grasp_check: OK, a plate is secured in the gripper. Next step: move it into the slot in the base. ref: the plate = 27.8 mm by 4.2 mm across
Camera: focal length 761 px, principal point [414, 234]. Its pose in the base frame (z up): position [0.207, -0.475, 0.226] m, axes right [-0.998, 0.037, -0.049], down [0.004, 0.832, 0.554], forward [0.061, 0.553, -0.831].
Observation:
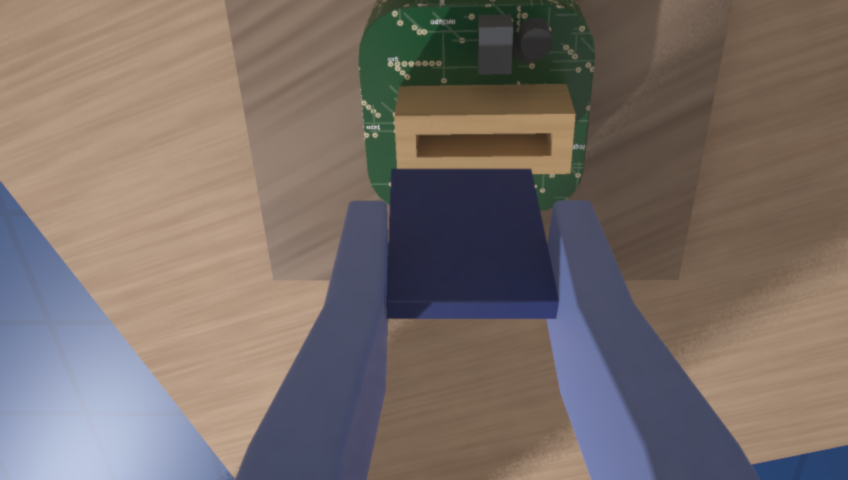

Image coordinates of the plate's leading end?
[460, 176]
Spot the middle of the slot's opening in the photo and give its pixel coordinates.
[483, 145]
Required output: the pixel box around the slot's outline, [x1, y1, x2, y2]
[415, 133, 552, 157]
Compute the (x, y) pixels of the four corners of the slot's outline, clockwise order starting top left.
[415, 134], [552, 133], [551, 156], [416, 157]
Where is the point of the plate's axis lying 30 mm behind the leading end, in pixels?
[469, 278]
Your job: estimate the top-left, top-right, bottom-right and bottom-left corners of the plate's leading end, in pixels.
[391, 167], [531, 167], [529, 184], [391, 185]
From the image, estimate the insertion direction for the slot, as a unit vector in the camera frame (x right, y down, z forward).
[0.05, -0.55, 0.83]
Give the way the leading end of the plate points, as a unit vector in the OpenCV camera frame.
[0.00, -0.64, 0.77]
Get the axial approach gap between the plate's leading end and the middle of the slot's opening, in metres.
0.0137 m
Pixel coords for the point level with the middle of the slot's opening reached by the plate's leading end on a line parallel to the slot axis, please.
[460, 145]
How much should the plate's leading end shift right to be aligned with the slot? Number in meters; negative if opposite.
0.0050
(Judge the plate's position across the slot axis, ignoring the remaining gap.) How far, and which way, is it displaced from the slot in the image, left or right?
5.0 mm left
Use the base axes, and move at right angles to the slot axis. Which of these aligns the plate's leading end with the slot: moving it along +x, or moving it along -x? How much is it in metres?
-x, 0.0050 m
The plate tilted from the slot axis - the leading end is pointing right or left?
left
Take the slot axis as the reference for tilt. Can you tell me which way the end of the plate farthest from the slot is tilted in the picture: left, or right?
Right
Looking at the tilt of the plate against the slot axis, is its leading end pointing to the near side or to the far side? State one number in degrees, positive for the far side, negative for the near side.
-6.0
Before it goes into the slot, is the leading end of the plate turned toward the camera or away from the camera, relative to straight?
toward
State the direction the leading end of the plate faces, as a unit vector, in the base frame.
[0.05, -0.10, -0.99]
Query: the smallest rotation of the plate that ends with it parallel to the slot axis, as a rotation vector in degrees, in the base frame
[6, 3, 0]
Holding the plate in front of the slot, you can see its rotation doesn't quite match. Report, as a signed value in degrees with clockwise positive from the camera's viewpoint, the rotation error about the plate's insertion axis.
+2.3 degrees
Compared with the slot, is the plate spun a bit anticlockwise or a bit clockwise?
clockwise
